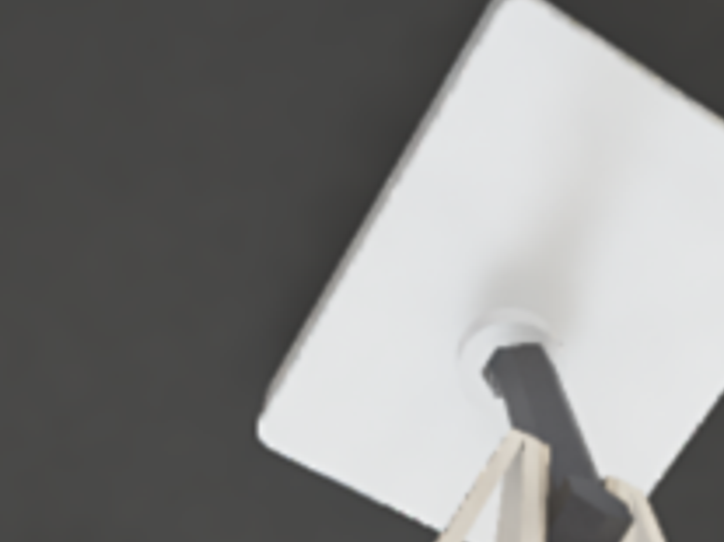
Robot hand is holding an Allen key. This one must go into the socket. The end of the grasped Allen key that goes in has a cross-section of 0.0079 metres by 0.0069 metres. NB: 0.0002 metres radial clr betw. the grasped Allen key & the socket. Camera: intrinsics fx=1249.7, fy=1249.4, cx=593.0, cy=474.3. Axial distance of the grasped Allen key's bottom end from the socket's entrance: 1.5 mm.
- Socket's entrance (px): (511, 372)
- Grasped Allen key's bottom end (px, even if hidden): (525, 367)
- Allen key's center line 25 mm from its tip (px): (549, 439)
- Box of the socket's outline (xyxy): [481, 346, 541, 398]
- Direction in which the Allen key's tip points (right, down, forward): [-0.16, -0.40, 0.90]
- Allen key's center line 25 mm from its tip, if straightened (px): (540, 451)
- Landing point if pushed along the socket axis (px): (524, 362)
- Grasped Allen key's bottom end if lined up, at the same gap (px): (512, 377)
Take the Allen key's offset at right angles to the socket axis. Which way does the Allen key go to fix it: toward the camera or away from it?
Away from the camera, 1.1 mm.
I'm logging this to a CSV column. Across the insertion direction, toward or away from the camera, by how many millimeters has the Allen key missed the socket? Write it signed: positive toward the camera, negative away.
1.1
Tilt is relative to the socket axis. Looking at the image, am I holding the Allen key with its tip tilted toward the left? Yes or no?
Yes
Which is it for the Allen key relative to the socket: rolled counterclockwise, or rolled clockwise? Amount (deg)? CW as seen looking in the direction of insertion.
3° counterclockwise
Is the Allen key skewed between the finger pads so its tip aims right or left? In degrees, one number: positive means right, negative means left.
0
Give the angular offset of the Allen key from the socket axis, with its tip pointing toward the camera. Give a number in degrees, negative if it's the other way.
-3
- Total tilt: 4°
